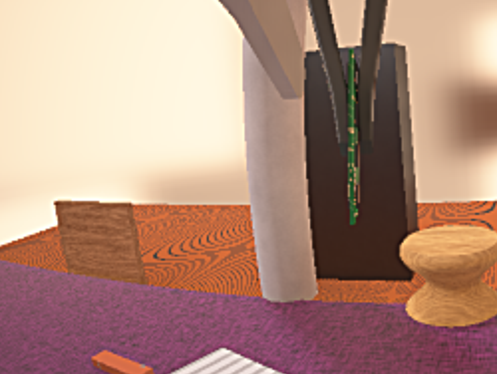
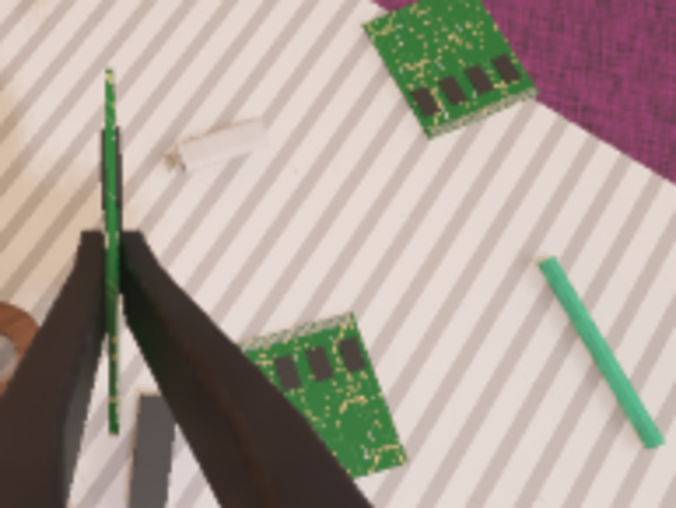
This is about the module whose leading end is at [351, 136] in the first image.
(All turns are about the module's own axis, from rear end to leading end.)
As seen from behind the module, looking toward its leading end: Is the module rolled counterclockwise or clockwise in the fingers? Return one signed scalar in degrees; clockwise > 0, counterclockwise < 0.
-4
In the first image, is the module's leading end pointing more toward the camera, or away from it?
toward
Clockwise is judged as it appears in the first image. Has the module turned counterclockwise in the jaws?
no
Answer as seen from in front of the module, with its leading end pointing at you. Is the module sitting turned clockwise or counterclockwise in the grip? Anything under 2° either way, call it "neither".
clockwise
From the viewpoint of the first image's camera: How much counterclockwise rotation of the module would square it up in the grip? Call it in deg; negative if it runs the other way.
4
